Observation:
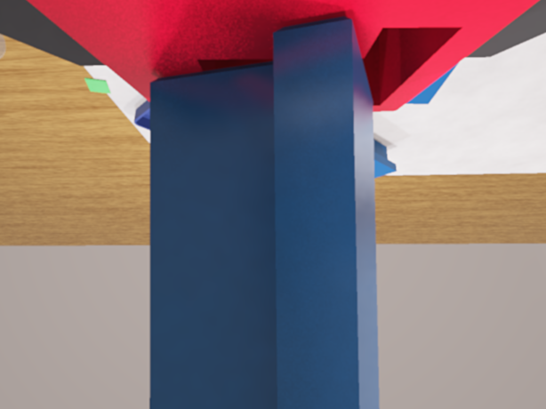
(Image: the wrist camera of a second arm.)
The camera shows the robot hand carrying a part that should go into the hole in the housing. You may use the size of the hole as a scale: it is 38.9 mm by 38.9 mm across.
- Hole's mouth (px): [308, 78]
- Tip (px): [262, 79]
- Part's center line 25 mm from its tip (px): [264, 210]
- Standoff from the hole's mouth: 0.2 mm
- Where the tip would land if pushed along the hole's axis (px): [262, 78]
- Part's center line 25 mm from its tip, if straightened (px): [263, 210]

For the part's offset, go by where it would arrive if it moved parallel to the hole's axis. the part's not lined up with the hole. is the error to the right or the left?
to the left

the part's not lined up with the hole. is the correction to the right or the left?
to the right

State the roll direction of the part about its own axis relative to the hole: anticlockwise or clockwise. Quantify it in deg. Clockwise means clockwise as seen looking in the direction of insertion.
19.1 degrees anticlockwise

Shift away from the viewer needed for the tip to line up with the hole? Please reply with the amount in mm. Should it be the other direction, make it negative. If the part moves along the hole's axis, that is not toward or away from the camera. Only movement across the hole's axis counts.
0.5
